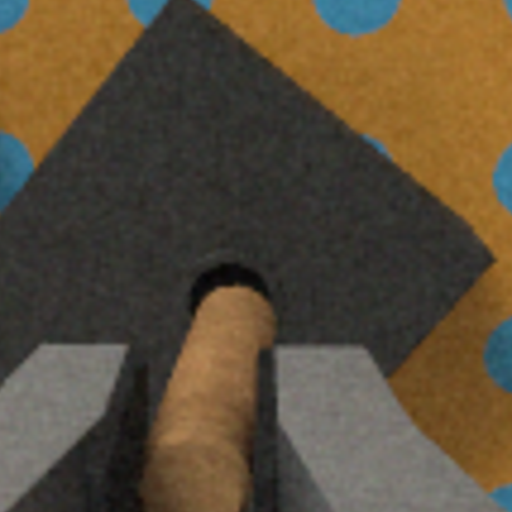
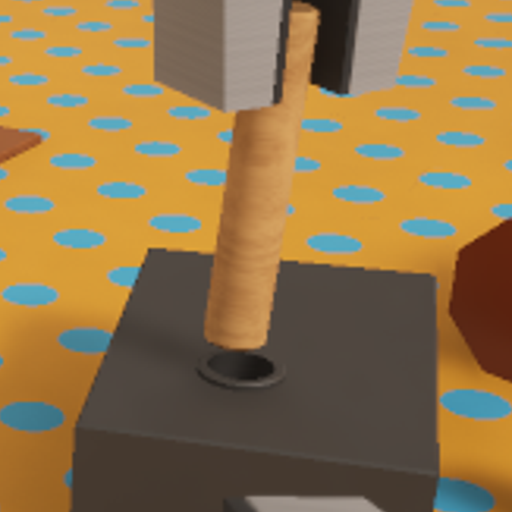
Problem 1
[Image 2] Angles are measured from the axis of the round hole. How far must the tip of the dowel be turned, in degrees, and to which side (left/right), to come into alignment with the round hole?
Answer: 2.7 degrees, right
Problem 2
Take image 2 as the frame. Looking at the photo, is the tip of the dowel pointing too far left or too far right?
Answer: It's pointing too far left.
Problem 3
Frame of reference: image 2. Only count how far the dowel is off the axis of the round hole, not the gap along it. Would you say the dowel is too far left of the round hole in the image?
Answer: Yes
